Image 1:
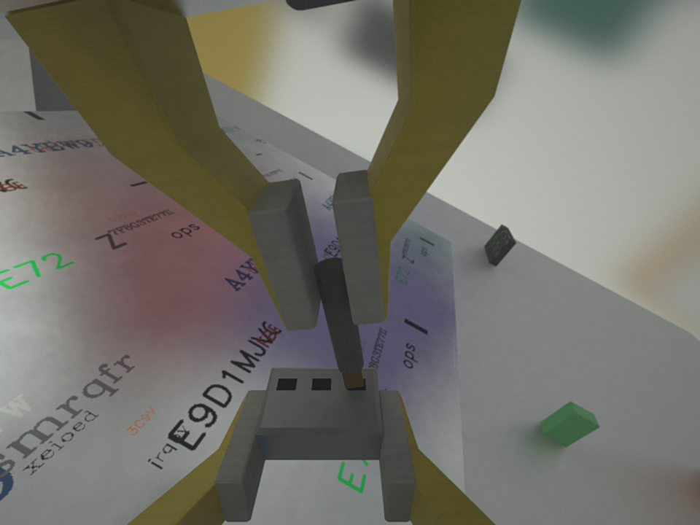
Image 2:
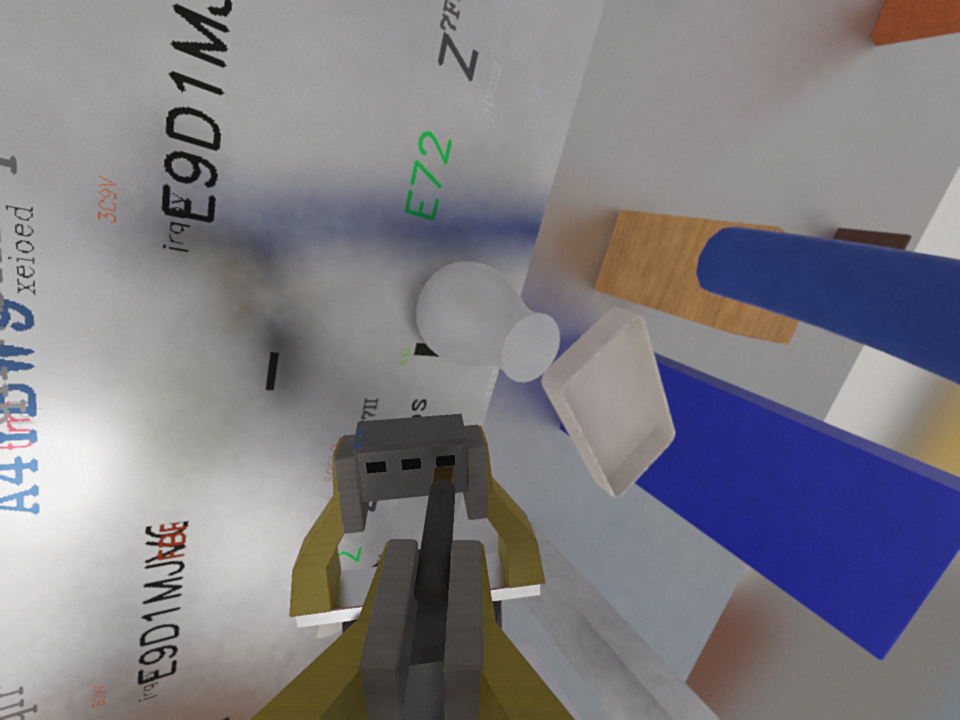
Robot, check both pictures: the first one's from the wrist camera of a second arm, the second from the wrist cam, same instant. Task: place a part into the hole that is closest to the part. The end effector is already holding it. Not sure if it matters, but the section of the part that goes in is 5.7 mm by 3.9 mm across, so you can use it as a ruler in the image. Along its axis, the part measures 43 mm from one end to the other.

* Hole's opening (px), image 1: (356, 384)
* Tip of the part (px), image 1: (354, 382)
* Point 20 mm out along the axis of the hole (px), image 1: (357, 340)
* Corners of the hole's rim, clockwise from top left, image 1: (346, 378), (365, 378), (366, 390), (346, 390)
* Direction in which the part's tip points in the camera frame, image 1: [0.14, 0.84, 0.53]
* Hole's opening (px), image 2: (445, 461)
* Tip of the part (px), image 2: (444, 471)
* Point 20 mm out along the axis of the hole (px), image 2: (450, 506)
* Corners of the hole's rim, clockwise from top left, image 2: (435, 456), (454, 454), (455, 465), (436, 467)
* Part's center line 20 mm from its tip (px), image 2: (439, 518)
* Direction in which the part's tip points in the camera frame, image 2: [0.00, -0.40, 0.91]
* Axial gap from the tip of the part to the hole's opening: 3 mm
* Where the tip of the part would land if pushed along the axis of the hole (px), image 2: (443, 465)
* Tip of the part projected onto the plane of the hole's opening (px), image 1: (354, 388)

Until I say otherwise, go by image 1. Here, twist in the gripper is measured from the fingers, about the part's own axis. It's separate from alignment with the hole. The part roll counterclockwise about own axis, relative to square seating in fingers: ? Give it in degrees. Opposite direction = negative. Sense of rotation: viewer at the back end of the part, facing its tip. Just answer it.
+4.4

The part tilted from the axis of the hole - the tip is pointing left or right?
Right

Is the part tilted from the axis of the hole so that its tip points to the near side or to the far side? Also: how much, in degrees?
1.2 degrees to the near side

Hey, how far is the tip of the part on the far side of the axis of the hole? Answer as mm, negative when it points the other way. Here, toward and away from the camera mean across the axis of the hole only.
-2

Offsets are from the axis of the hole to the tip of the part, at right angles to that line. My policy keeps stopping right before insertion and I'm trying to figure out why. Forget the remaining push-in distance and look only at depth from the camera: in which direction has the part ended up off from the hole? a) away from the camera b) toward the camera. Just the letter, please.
b
